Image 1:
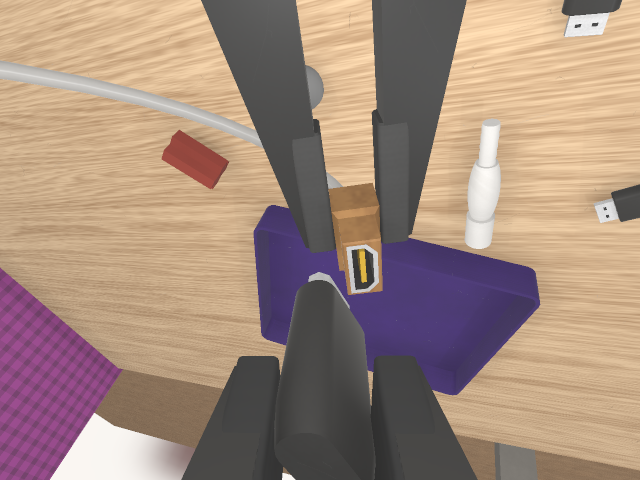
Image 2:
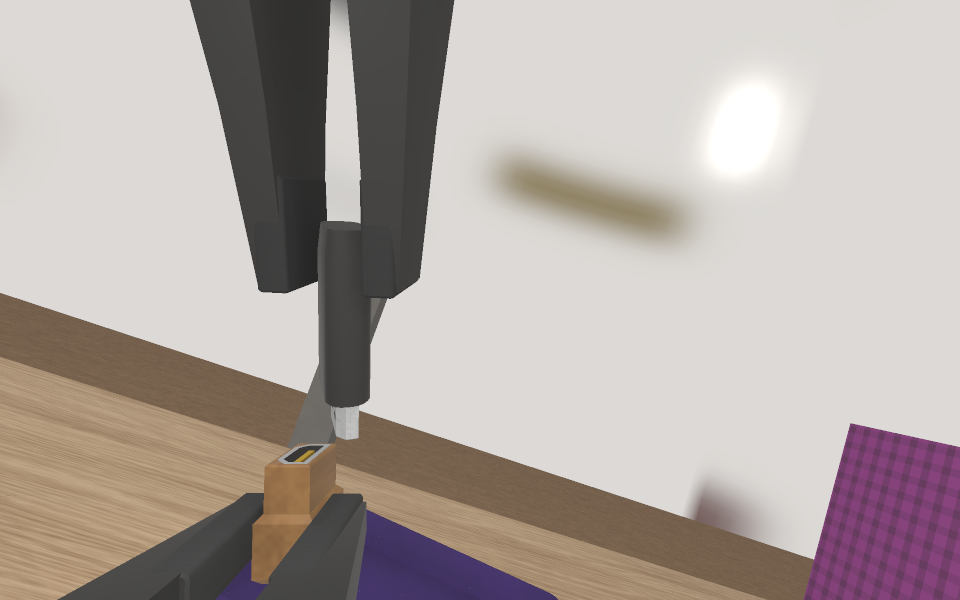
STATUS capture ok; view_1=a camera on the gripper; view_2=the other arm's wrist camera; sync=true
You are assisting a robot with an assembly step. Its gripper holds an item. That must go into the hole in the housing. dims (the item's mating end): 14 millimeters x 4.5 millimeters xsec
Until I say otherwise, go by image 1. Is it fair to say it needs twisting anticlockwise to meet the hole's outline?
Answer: No

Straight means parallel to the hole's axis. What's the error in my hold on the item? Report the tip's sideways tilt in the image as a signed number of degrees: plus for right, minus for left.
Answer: 3.2°

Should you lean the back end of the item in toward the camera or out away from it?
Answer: away

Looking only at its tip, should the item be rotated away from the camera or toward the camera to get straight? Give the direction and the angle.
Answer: Toward the camera, 16.5°

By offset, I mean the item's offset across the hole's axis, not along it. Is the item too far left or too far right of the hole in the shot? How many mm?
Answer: Left, 8.8 mm

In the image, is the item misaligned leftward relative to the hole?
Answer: Yes
